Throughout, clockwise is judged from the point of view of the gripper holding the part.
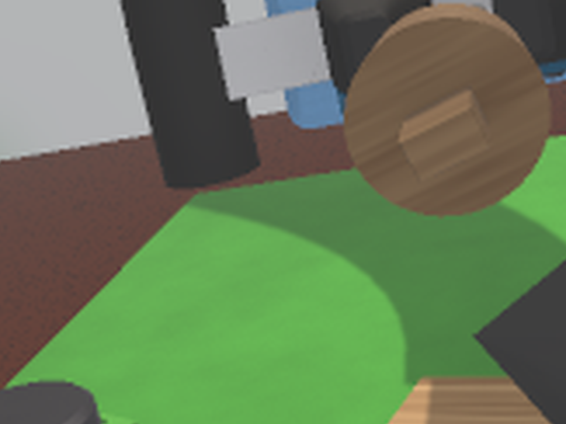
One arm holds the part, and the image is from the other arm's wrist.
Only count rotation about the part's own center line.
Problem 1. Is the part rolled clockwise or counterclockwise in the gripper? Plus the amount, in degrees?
clockwise, 15°
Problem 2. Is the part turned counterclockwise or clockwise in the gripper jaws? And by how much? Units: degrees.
clockwise, 15°
